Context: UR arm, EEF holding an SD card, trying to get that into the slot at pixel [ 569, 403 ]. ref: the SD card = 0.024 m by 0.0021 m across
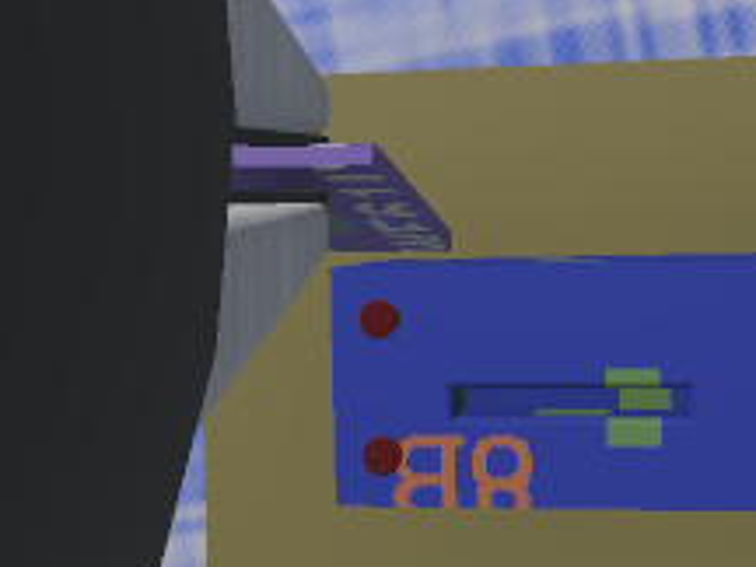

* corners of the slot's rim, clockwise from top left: x=451, y=389, x=689, y=388, x=690, y=419, x=452, y=418
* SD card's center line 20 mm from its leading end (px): x=275, y=191
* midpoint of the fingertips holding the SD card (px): x=305, y=169
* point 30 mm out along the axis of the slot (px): x=521, y=447
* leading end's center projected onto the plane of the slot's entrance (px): x=364, y=237

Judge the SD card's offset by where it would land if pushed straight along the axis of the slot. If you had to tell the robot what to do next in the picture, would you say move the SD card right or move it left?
I'd say move it right.

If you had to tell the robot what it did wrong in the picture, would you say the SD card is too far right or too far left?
I'd say it's too far left.

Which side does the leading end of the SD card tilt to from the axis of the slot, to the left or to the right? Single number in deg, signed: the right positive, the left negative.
0

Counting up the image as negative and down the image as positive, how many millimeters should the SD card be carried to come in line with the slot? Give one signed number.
+17.2 mm

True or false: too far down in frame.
False

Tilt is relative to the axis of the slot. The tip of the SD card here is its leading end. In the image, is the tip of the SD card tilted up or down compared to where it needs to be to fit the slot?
down

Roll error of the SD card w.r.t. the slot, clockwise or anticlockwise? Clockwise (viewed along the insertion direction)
clockwise

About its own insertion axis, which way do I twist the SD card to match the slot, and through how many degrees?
Counterclockwise, through 2 degrees.
